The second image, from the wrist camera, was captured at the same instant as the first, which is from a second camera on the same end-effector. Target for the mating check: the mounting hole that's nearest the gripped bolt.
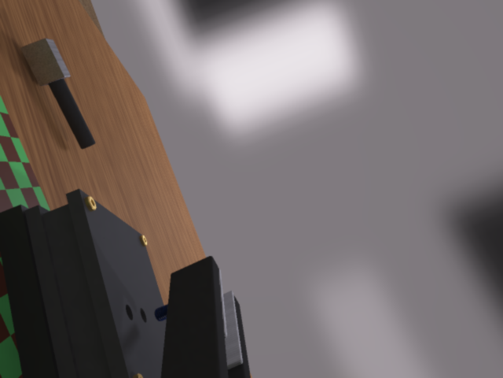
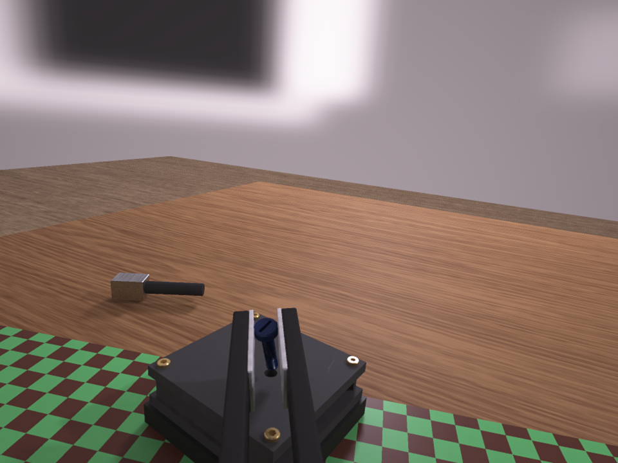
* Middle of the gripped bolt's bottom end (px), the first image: (158, 314)
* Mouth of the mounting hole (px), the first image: (143, 315)
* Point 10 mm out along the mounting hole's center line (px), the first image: (164, 306)
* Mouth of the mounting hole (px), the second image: (270, 373)
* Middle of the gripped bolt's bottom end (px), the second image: (272, 365)
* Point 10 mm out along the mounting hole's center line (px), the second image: (271, 356)
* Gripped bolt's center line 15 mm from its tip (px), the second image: (268, 346)
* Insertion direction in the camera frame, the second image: [-0.07, 0.96, 0.28]
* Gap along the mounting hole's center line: 7 mm
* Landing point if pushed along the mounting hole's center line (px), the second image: (271, 378)
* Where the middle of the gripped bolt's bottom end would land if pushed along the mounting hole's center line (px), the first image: (143, 321)

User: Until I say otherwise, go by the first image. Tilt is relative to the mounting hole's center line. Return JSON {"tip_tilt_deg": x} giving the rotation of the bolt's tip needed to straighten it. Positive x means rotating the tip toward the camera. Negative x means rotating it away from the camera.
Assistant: {"tip_tilt_deg": 19.7}

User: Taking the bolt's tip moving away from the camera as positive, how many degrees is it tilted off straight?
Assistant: 19.7°

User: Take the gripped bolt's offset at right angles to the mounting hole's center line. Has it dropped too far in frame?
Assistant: Yes

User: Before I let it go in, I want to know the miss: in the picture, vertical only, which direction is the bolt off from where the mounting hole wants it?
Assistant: Down

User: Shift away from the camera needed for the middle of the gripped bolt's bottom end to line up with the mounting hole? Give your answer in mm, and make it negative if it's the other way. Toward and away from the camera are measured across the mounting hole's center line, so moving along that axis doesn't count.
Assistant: 3

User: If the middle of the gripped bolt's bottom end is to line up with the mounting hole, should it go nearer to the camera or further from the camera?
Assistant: Further

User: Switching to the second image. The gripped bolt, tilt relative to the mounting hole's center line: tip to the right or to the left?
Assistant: Right

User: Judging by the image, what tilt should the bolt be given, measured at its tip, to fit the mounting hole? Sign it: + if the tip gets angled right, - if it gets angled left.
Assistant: -8.2°
